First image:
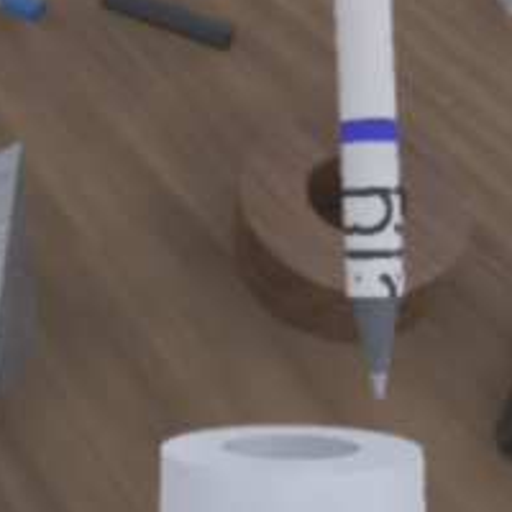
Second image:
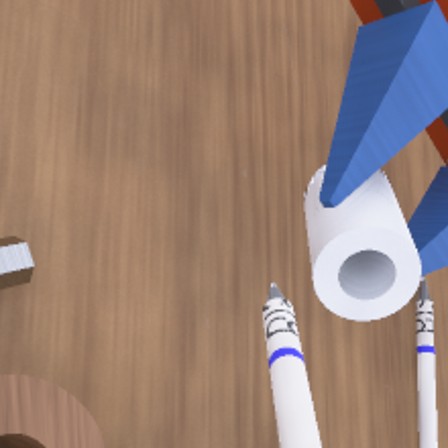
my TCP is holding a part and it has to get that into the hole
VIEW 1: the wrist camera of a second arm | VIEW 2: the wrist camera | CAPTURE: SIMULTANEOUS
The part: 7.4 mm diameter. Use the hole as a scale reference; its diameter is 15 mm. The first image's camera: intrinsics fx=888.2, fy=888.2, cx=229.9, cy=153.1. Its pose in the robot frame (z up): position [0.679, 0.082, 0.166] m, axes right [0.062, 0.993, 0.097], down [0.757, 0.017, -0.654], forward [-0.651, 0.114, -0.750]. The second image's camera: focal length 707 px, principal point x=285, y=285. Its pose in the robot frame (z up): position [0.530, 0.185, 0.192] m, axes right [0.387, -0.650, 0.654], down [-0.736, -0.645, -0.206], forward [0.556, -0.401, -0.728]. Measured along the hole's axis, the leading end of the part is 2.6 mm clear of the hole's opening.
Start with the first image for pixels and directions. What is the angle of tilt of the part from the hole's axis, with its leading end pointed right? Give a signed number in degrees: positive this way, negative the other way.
1
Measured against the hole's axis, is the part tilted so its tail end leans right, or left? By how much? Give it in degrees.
left, 1 degree
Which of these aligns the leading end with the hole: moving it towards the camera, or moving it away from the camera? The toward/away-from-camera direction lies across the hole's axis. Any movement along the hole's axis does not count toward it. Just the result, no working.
towards
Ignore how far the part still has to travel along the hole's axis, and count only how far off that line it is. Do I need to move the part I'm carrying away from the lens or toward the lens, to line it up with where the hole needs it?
I need to move it toward the lens.
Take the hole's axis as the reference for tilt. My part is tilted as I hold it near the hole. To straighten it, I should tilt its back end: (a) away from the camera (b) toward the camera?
a
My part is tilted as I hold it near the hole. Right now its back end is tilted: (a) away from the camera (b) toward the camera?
b
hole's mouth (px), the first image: x=290, y=446
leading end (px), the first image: x=379, y=397
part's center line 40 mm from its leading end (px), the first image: x=366, y=95
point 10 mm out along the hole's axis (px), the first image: x=289, y=351
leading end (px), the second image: x=273, y=283
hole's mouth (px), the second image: x=367, y=275
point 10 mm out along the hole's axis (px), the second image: x=372, y=295
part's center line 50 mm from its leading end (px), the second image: x=294, y=411
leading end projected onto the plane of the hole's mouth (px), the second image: x=272, y=278
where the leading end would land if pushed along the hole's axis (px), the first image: x=380, y=418
